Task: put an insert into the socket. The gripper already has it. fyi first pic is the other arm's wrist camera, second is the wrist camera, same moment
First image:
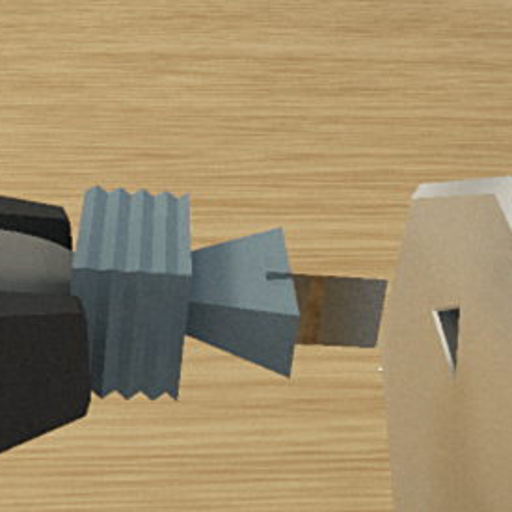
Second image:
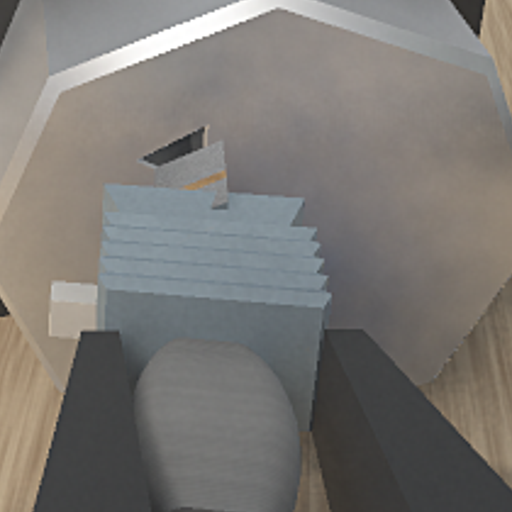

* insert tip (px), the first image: [378, 303]
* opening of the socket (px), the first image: [448, 332]
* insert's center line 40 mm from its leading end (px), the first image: [39, 283]
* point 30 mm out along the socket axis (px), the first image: [212, 362]
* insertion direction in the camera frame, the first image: [0.95, -0.08, 0.31]
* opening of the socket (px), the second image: [182, 159]
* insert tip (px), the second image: [198, 170]
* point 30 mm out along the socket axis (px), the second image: [221, 320]
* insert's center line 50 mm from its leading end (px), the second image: [214, 471]
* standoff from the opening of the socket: 9.6 mm
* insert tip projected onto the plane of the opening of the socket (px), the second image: [186, 126]
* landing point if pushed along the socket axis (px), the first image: [452, 295]

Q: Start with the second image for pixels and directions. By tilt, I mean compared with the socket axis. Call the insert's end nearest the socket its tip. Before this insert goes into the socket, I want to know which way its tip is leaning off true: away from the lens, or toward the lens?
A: Away from the lens

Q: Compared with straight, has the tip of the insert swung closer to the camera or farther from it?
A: farther

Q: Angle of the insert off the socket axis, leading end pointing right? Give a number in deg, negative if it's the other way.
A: 6

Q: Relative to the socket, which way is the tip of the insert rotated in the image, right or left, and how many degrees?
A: Right, 6 degrees

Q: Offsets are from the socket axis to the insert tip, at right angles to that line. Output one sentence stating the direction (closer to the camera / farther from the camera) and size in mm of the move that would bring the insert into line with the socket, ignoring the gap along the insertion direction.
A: Move it 5.3 mm farther from the camera.

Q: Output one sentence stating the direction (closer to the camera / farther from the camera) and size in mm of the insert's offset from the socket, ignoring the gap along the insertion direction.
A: The insert is 5.3 mm closer to the camera.

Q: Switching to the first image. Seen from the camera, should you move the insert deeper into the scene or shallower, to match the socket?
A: Deeper

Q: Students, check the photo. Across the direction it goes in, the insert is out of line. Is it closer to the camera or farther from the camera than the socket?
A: Closer
